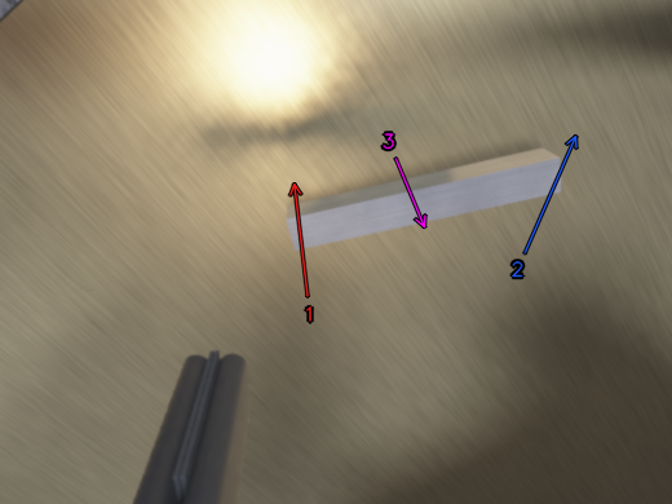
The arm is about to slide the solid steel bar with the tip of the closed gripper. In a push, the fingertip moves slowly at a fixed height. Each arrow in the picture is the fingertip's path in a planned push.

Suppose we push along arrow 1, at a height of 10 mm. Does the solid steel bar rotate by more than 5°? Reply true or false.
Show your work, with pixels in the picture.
The push goes from (307, 296) to (294, 184).
In the picture, it goes mostly up.
The center of mass is at (418, 199).
The push's line passes left of the center of mass.
Pushing up, left of the center of mass, turns it clockwise.
Answer: true
